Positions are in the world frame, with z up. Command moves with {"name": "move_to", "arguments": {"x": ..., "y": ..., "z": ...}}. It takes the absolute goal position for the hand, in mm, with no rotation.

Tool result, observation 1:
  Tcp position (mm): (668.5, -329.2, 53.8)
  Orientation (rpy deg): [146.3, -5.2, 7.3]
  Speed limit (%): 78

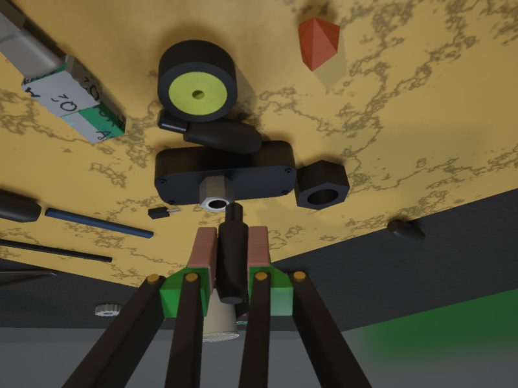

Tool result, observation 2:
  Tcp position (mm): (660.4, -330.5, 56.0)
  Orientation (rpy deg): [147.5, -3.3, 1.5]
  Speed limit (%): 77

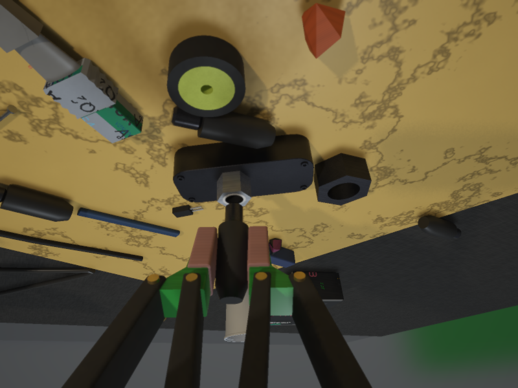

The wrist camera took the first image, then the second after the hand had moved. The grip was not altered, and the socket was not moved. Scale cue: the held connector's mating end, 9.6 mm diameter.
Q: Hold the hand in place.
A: {"name": "move_to", "arguments": {"x": 660.4, "y": -330.5, "z": 56.0}}
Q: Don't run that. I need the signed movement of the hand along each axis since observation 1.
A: (-8.1, -1.3, 2.2)
